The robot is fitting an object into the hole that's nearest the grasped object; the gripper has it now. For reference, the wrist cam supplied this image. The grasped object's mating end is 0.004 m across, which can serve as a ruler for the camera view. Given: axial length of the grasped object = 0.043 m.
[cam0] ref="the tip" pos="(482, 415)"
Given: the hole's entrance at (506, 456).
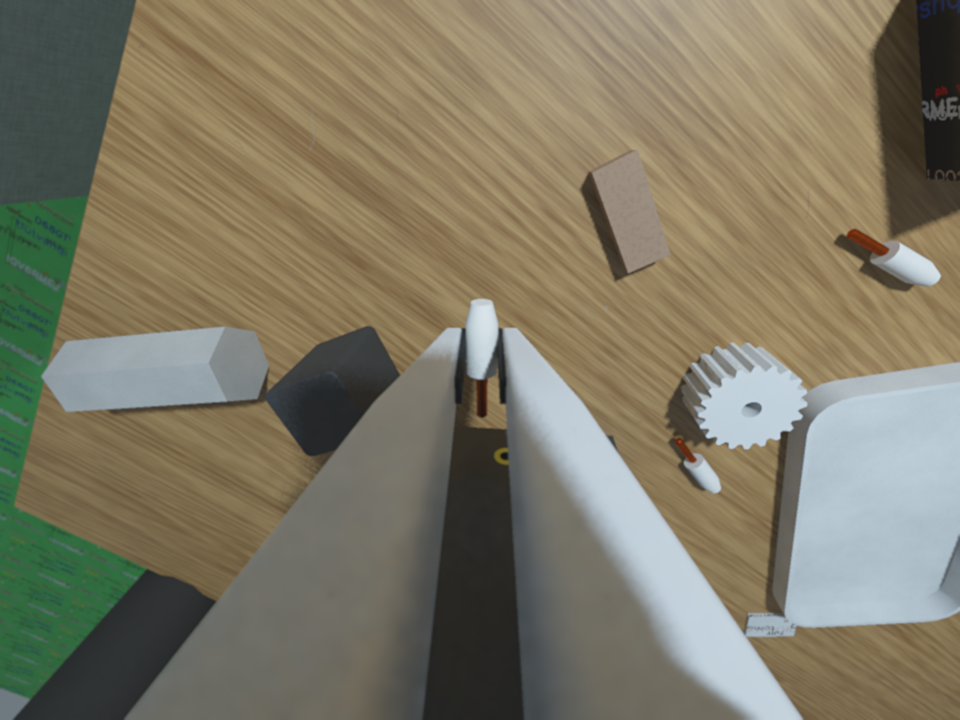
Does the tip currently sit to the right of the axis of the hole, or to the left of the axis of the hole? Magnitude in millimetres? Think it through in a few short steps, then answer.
Tip at (482, 415), hole at (506, 456)
Gap along the axis ≈ 8.4 mm
Pushed straight in, it lands at (481, 434)
Its miss has a component of 25.1 px left
Scale that way ≈ 2.8 px/mm
Offset = 25.1 / 2.8 = 9.0 mm
Answer: Left, 9.0 mm
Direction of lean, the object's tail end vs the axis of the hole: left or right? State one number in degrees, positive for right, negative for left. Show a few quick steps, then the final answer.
Tip at (482, 415)
30 mm back along its center line: (481, 339)
If it were straight, that would be at (483, 340)
The difference has a component of 1.3 px left
At about 3.05 px/mm, that's 1.3 / 3.05 = 0.4 mm
Its tail end leans asin(0.4 / 30) = 1° that way, so its tip points right
Answer: -1
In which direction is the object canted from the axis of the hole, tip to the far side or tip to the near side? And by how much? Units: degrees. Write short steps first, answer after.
If it were straight, the object would be seen about 54° from end-on
It's seen about 56° from end-on
Its tail end leans 56 - 54 = 2° to the far side, so its tip points to the near side
Answer: Near side, 2 deg
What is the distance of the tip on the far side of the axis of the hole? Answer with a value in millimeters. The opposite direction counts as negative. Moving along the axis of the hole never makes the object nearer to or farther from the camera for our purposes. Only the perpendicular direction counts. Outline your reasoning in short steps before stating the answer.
Tip at (482, 415), hole at (506, 456)
Gap along the axis ≈ 8.4 mm
Pushed straight in, it lands at (481, 434)
Its miss has a component of 20.9 px to the far side
Scale that way ≈ 1.83 px/mm
Offset = 20.9 / 1.83 = 11.4 mm
Answer: 11.4
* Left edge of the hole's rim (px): (499, 455)
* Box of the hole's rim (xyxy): [499, 451, 512, 460]
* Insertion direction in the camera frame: [-0.01, 0.89, 0.46]
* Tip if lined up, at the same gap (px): (507, 436)
